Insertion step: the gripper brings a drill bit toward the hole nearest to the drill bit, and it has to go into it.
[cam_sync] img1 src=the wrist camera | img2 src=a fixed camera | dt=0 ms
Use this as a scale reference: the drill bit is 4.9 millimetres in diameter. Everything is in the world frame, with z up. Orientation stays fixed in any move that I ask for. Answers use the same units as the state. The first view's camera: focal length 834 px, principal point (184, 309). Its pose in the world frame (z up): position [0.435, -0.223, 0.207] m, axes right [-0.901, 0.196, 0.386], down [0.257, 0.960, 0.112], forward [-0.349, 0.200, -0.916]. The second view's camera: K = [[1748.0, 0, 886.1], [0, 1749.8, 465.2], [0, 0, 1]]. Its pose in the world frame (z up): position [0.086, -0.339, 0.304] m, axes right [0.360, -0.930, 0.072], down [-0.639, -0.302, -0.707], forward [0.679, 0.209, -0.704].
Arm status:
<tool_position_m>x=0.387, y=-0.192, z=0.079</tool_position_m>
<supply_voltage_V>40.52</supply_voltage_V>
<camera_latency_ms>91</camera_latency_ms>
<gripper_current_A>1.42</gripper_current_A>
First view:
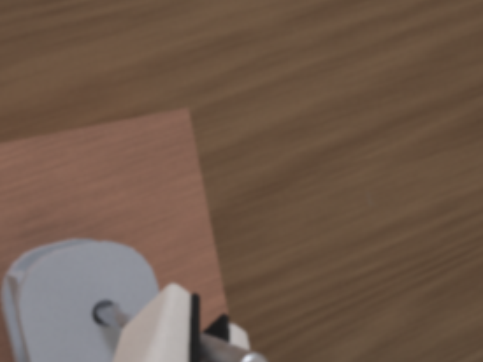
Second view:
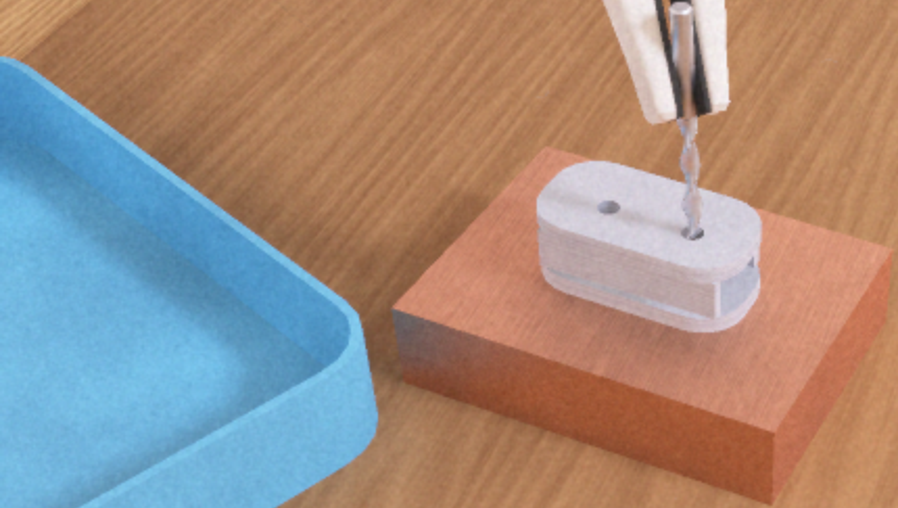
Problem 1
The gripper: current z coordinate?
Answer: 0.079

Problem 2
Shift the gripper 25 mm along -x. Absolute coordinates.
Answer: x=0.362, y=-0.192, z=0.079

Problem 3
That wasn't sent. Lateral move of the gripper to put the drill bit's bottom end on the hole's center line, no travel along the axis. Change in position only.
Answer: x=0.000, y=0.001, z=0.000
